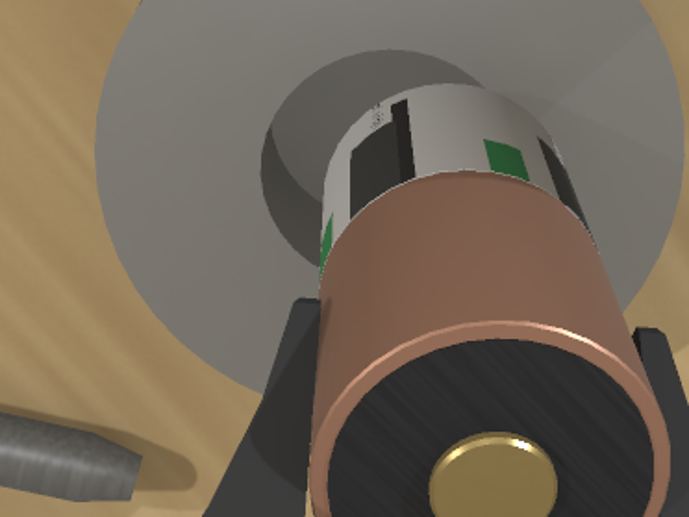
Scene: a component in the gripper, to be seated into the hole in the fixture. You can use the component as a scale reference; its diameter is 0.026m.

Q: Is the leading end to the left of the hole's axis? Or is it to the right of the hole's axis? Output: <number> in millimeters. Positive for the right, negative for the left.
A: 5.7
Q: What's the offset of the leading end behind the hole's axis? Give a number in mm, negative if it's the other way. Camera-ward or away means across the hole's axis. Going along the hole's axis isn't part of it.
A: 1.0
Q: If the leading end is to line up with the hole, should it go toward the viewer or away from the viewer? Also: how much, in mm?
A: toward, 1.0 mm
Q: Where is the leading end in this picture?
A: (445, 197)
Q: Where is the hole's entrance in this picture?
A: (390, 172)
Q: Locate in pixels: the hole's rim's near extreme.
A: (375, 50)
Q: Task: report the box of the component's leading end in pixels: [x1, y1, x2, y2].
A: [323, 82, 566, 304]
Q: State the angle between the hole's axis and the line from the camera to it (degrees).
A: 23 degrees
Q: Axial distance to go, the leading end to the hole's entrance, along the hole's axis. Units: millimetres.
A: 6.2 mm
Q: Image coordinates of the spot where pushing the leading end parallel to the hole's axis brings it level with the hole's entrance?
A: (442, 175)
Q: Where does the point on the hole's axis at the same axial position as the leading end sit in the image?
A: (391, 195)
